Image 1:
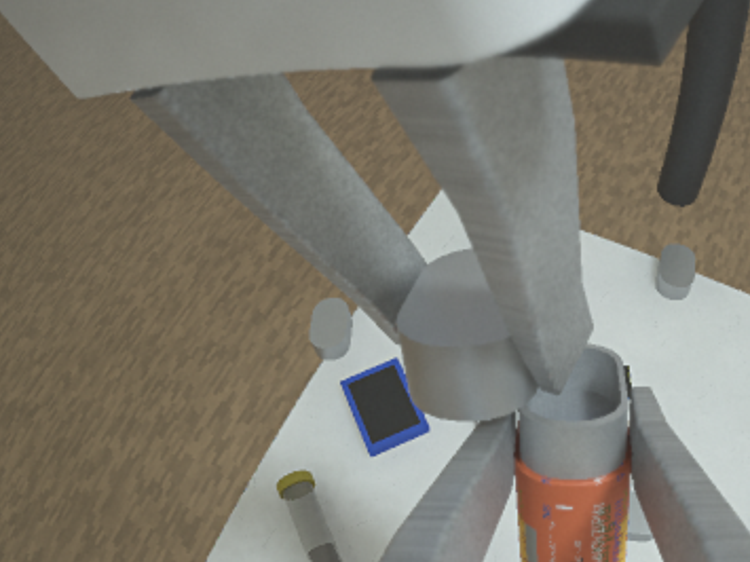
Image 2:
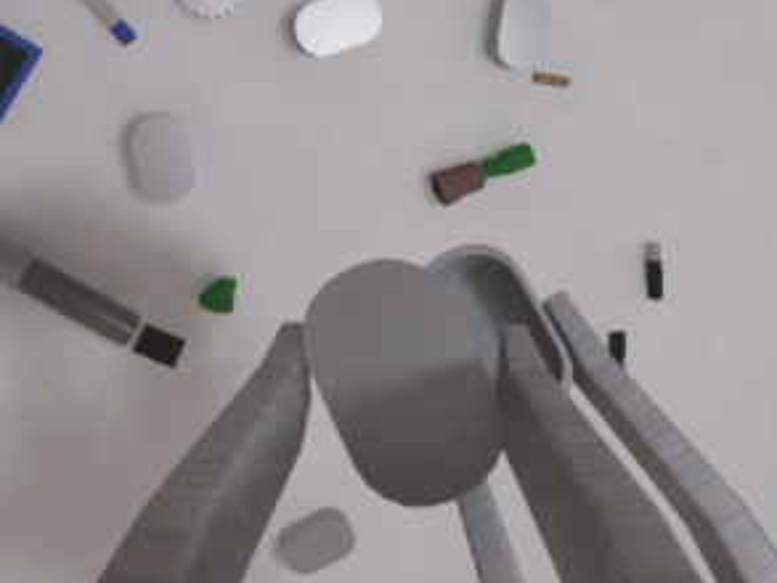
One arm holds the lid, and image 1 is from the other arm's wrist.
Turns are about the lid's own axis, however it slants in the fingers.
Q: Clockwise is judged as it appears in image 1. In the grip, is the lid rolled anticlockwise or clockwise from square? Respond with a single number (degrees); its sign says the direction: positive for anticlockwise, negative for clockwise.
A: 25
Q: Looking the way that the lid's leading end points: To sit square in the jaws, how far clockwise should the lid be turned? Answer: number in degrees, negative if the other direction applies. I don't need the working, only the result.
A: 25
